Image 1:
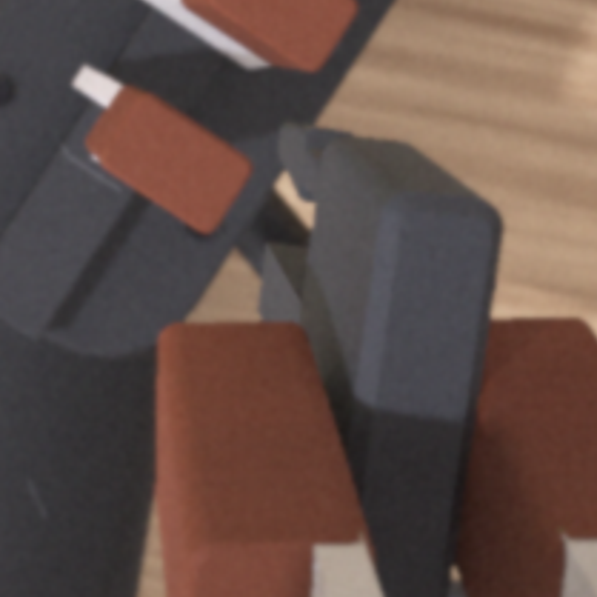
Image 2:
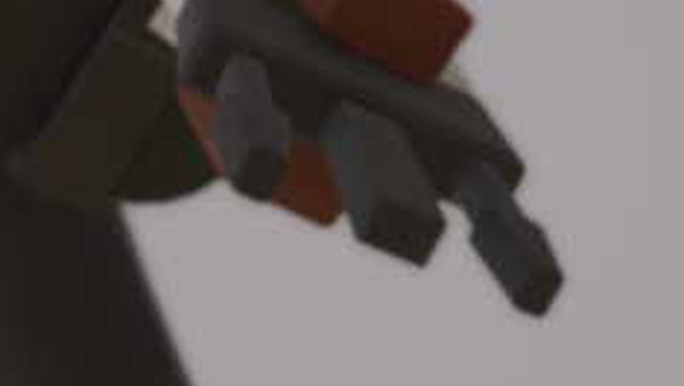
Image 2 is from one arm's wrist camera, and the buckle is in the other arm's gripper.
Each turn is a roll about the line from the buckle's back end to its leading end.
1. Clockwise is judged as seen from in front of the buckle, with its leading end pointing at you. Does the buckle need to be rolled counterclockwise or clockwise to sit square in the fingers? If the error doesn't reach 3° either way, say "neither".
Clockwise
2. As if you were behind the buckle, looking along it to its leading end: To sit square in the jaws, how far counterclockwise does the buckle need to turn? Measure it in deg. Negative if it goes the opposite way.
+7
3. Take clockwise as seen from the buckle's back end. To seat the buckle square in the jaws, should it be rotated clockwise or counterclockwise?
Counterclockwise
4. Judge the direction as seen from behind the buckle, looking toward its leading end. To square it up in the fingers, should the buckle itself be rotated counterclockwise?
Yes
